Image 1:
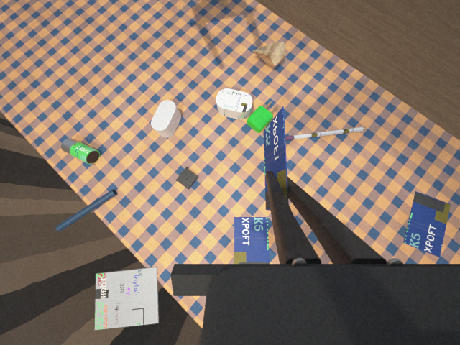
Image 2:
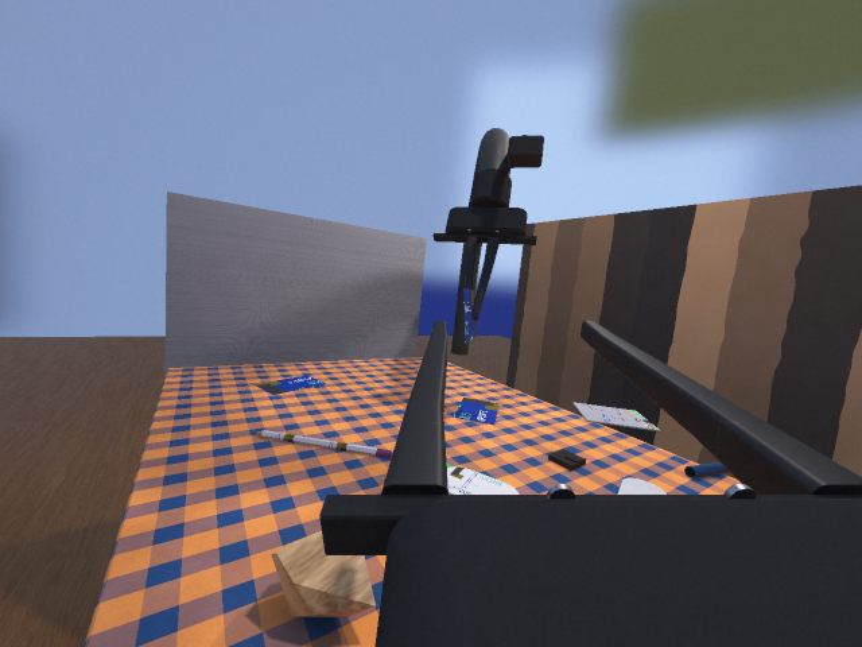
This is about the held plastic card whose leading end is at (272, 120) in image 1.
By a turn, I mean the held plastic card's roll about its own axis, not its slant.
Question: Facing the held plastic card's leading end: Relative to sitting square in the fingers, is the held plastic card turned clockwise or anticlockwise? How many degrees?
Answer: anticlockwise, 7°
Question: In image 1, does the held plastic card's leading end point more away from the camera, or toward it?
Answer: away
